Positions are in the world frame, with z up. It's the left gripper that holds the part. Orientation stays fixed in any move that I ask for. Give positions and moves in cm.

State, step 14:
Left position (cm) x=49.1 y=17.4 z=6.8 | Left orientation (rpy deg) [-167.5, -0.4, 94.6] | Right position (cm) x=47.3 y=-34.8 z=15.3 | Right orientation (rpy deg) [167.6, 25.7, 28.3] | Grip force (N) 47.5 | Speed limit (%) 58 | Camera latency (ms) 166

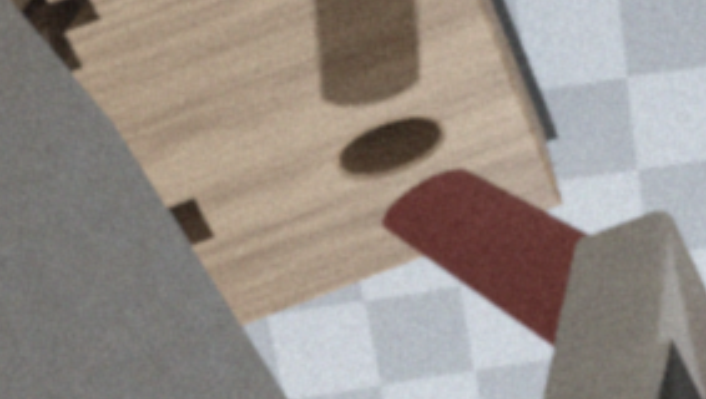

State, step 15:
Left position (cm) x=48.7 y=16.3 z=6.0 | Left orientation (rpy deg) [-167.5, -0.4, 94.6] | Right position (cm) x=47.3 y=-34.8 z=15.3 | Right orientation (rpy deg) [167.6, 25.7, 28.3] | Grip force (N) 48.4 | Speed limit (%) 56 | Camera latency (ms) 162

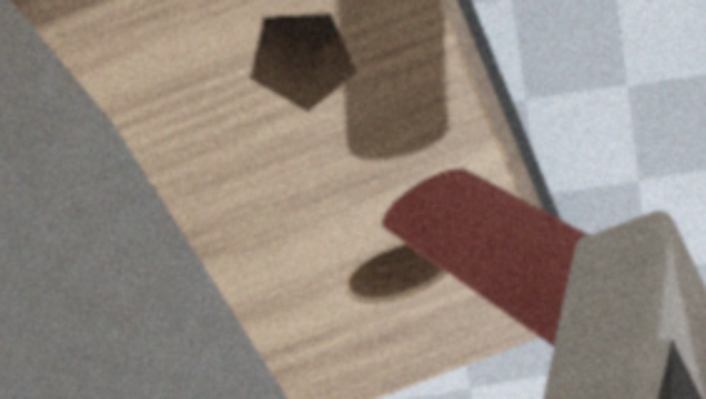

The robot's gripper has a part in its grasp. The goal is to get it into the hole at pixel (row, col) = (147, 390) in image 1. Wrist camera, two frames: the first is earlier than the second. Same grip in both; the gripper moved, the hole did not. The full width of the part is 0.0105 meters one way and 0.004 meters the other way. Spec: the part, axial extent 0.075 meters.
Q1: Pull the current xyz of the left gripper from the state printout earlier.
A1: x=48.7 y=16.3 z=6.0
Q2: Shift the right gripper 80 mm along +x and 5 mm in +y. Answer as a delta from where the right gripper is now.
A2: x=8.0 y=0.5 z=0.0
